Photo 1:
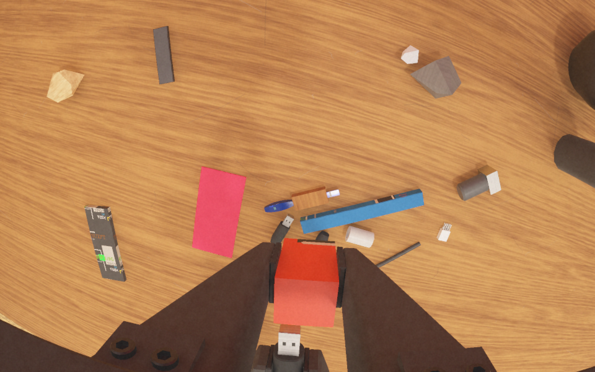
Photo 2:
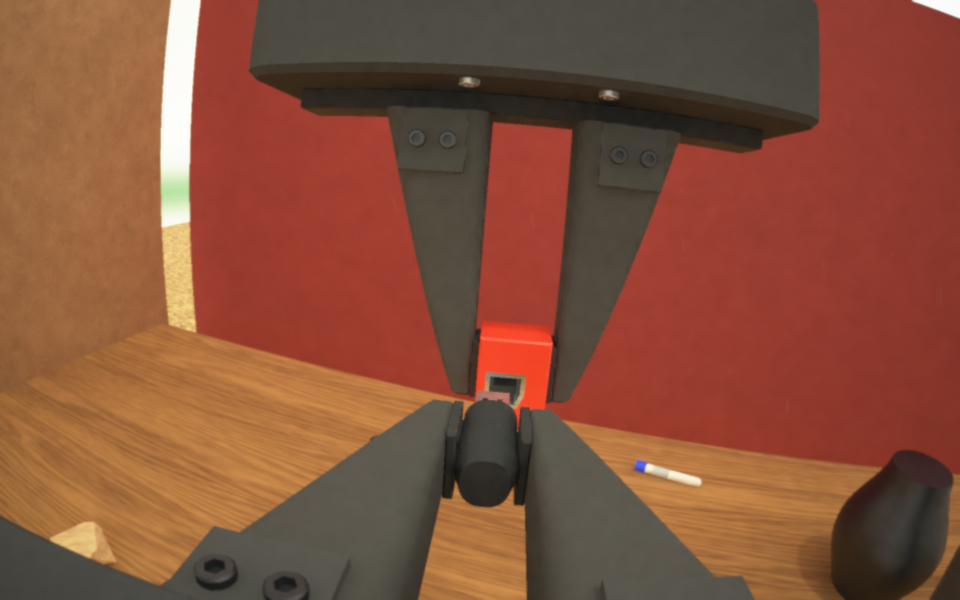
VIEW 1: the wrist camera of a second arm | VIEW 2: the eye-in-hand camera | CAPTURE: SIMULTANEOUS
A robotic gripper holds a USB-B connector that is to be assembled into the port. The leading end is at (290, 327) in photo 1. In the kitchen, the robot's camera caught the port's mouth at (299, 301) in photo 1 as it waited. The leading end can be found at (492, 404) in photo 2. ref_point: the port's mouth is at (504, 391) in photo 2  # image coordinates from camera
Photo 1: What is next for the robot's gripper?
Move the USB-B connector 3.0 mm right and 0.5 mm away from the camera. Then slide it straight in.
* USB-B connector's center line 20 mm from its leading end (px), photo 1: (288, 363)
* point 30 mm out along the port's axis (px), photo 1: (295, 359)
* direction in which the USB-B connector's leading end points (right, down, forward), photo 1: [0.05, -0.97, -0.25]
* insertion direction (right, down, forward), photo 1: [0.05, -0.97, -0.25]
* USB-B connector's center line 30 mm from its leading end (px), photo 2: (486, 463)
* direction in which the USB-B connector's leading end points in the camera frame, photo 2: [0.06, -0.21, 0.98]
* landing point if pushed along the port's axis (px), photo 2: (493, 387)
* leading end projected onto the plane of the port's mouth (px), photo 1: (291, 301)
